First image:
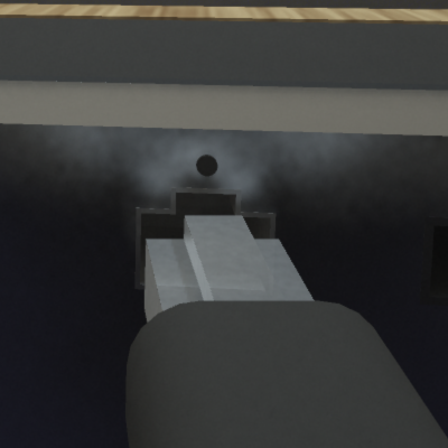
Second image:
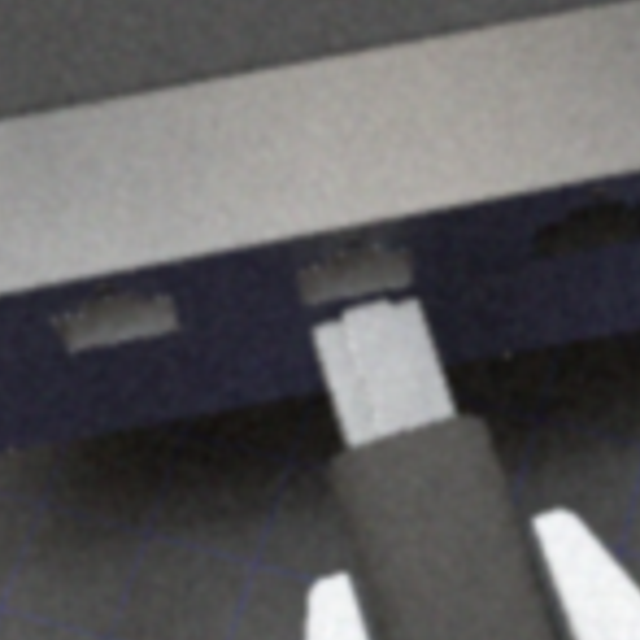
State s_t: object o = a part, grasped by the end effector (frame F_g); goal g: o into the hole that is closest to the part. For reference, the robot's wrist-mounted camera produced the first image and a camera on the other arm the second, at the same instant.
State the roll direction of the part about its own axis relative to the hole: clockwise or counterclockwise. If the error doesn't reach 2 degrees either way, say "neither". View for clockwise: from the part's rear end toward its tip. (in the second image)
neither
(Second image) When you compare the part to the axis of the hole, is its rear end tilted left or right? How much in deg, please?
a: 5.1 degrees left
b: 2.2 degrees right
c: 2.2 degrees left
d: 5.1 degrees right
d
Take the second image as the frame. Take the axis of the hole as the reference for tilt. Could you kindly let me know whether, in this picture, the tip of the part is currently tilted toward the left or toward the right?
The tip is tilted toward the left.
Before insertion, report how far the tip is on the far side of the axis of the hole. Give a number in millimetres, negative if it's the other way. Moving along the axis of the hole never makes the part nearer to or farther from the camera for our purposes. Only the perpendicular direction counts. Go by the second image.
-0.8
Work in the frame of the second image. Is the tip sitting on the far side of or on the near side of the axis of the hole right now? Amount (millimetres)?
Near side, 0.8 mm
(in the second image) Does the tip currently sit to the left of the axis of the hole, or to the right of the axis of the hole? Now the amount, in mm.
0.0 mm
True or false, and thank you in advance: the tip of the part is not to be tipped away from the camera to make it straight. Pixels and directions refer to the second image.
False
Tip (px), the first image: (210, 271)
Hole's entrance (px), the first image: (204, 251)
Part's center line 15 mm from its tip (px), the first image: (251, 385)
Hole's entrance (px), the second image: (356, 278)
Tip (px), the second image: (365, 323)
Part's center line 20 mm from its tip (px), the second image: (419, 490)
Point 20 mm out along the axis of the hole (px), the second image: (391, 438)
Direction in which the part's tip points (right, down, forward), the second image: [-0.28, -0.91, 0.30]
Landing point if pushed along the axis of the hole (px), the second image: (355, 274)
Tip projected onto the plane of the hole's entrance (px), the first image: (203, 243)
